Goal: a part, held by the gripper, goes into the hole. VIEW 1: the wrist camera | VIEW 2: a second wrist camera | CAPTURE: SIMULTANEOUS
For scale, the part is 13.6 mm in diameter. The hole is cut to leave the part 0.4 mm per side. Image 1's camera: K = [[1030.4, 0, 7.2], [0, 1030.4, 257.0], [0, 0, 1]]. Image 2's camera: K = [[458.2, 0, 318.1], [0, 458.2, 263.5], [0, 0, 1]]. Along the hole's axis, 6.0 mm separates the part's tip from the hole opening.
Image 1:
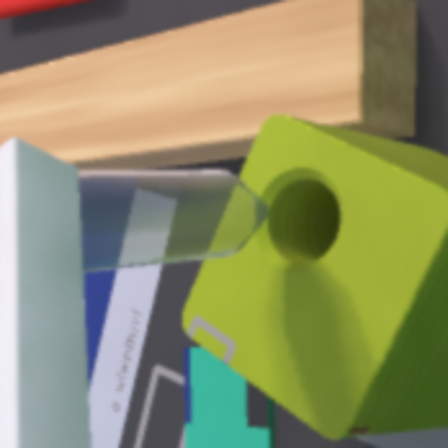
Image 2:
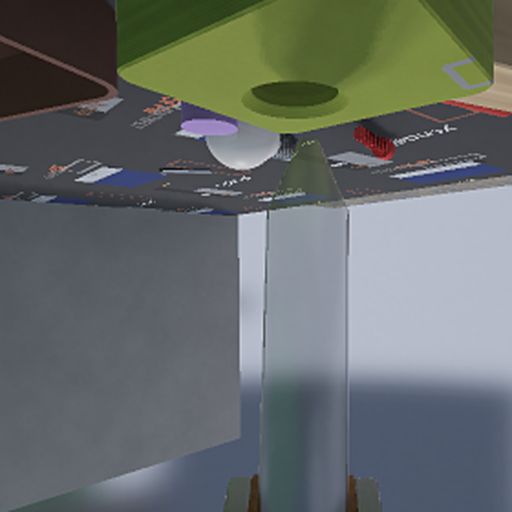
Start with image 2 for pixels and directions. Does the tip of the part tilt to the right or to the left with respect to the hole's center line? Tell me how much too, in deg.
right, 1°
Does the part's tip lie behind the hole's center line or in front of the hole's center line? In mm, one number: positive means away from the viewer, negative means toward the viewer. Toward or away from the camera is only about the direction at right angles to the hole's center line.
2.3
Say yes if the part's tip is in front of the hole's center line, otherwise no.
no
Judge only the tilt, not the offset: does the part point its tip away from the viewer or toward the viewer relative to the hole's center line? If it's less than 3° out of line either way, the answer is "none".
away
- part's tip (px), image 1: (260, 211)
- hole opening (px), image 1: (297, 220)
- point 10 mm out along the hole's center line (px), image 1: (259, 215)
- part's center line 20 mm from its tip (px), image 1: (187, 215)
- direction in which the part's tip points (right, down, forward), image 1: [0.72, -0.06, 0.69]
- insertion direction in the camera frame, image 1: [0.78, 0.06, 0.63]
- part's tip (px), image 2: (309, 142)
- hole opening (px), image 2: (295, 102)
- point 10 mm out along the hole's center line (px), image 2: (295, 162)
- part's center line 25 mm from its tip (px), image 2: (306, 288)
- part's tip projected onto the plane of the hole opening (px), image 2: (308, 106)
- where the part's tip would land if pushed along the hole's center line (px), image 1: (282, 214)
